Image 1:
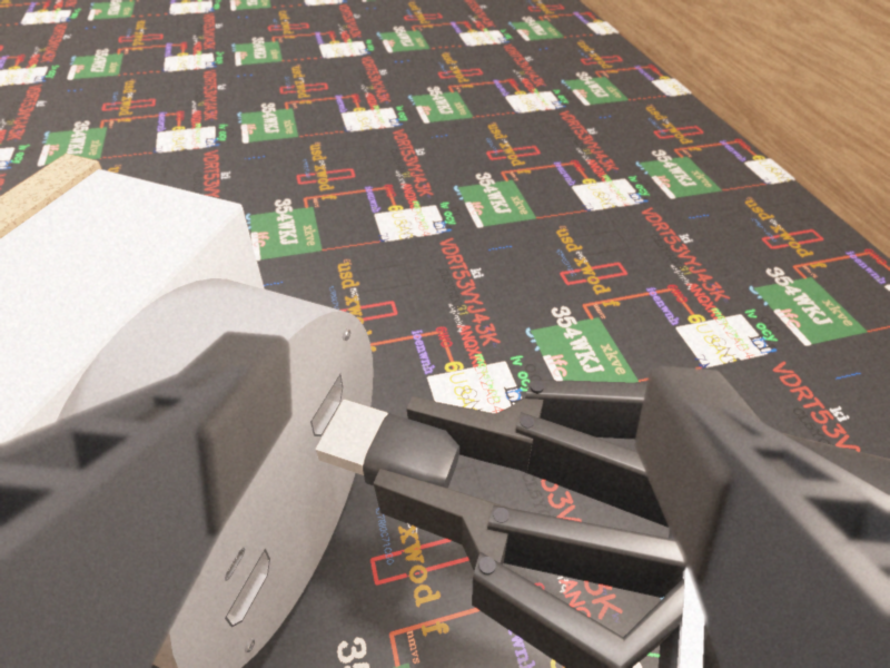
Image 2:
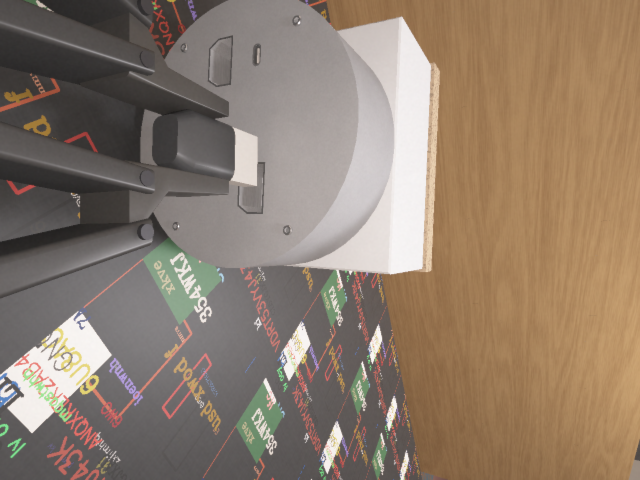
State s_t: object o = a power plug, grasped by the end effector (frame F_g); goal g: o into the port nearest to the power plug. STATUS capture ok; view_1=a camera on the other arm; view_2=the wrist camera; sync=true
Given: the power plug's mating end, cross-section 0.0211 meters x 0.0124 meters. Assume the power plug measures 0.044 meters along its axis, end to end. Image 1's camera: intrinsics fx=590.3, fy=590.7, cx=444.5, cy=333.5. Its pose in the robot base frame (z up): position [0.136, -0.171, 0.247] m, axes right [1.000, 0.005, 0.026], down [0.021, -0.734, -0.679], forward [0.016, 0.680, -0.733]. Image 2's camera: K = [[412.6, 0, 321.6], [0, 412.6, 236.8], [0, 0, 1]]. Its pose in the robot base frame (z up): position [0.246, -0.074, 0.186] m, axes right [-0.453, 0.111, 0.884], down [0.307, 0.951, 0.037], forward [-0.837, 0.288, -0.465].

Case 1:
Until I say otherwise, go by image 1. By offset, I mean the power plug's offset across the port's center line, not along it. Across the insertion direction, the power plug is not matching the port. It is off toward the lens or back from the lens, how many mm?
Toward the lens, 6.9 mm.

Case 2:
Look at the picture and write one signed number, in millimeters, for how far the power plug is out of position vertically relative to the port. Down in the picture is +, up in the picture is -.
+7.8 mm

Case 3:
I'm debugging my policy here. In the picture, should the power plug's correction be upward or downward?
Upward
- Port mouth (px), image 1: (328,408)
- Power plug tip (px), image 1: (331,432)
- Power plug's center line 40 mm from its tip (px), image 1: (439,468)
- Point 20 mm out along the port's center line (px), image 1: (378,424)
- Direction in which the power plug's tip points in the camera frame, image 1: [-0.94, -0.26, 0.21]
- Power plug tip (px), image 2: (246,162)
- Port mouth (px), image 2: (250,188)
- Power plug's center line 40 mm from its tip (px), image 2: (174,141)
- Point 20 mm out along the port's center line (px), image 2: (220,182)
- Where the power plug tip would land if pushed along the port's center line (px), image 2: (255,165)
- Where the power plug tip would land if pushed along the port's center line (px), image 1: (314,427)

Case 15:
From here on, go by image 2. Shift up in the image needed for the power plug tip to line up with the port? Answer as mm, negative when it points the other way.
-10.4
